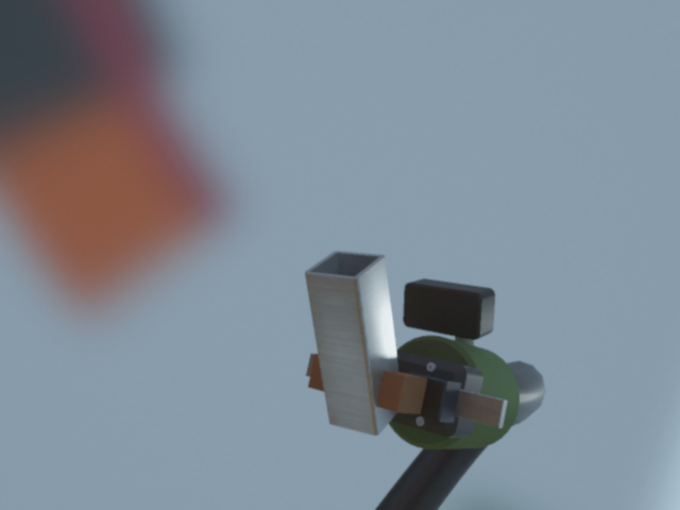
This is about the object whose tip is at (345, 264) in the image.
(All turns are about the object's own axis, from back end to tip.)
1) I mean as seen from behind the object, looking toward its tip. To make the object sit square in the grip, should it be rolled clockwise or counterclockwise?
counterclockwise
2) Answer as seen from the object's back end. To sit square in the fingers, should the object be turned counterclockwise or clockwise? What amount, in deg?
counterclockwise, 4.2°
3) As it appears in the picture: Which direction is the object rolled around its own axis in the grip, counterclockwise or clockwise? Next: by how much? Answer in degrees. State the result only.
counterclockwise, 4.2°
